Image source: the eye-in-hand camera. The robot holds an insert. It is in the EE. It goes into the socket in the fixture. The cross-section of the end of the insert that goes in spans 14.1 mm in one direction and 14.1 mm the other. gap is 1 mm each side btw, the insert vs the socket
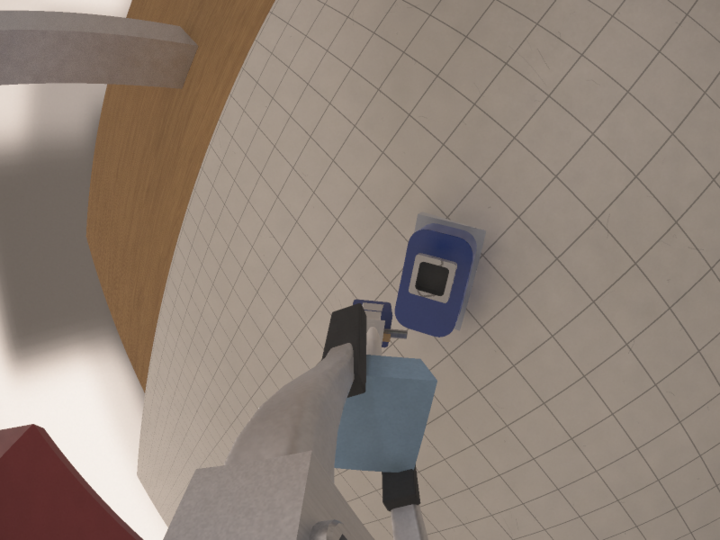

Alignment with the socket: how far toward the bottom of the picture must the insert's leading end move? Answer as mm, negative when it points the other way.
+1.9
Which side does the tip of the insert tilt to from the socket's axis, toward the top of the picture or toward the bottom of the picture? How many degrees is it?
2° up
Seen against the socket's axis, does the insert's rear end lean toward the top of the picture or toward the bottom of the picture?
down
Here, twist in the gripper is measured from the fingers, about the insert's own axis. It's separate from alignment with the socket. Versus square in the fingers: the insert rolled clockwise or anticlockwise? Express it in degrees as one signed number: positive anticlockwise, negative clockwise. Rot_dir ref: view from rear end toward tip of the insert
-26
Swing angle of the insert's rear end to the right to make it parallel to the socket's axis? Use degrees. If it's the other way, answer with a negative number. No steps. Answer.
-21
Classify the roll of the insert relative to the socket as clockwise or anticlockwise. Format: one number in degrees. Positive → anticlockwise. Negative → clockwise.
+3
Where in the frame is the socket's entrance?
[431, 279]
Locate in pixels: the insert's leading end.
[370, 317]
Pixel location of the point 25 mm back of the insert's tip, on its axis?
[370, 350]
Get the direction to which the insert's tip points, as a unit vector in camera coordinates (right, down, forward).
[0.02, -0.31, 0.95]
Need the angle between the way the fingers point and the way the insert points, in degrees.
0
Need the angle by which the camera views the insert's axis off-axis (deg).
25
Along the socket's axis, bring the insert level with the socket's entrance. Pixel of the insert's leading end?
[413, 273]
